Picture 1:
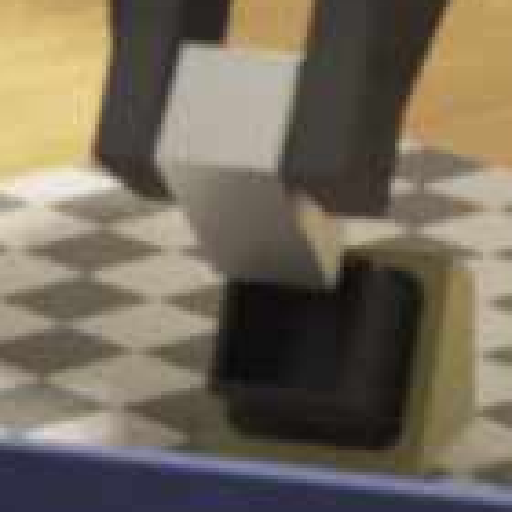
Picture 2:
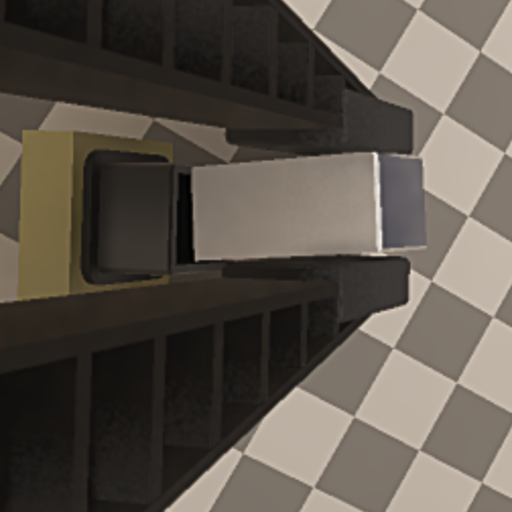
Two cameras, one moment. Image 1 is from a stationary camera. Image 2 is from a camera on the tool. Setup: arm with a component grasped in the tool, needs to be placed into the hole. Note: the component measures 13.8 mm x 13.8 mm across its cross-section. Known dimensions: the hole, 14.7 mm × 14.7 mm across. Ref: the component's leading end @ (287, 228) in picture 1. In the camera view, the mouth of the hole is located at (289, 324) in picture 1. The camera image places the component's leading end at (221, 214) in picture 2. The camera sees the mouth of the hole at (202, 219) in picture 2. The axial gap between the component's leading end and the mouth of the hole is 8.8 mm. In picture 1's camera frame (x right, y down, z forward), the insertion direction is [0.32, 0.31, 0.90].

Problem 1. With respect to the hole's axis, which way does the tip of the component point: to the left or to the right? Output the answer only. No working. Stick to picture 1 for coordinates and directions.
Left
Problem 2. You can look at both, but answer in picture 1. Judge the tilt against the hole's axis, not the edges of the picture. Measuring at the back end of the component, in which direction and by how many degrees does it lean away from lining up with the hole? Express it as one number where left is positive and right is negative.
-6°
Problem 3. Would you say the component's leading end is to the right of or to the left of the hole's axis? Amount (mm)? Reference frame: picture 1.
Right, 2.6 mm
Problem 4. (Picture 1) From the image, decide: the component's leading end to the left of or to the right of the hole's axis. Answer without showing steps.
Right
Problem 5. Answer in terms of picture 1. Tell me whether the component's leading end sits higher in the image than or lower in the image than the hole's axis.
Higher
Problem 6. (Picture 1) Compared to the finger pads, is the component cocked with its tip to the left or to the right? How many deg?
Left, 4 deg
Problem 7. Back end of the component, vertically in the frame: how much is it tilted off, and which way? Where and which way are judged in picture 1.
9°, up
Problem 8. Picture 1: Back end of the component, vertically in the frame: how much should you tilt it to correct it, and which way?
9°, down
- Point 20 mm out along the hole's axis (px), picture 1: (234, 279)
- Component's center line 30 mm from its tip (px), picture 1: (231, 112)
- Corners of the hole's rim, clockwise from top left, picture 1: (240, 256), (360, 268), (339, 393), (218, 380)
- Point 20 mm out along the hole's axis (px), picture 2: (314, 221)
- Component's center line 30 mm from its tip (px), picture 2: (392, 202)
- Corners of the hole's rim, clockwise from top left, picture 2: (178, 172), (226, 176), (223, 261), (175, 265)
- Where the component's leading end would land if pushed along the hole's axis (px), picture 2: (170, 212)
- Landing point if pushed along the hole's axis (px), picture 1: (311, 249)
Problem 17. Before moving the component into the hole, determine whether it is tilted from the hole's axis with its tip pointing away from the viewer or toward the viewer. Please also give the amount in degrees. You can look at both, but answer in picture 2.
Away, 10 deg
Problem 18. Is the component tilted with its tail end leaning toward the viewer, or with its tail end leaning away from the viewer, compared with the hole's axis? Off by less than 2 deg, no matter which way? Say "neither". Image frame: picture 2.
Toward
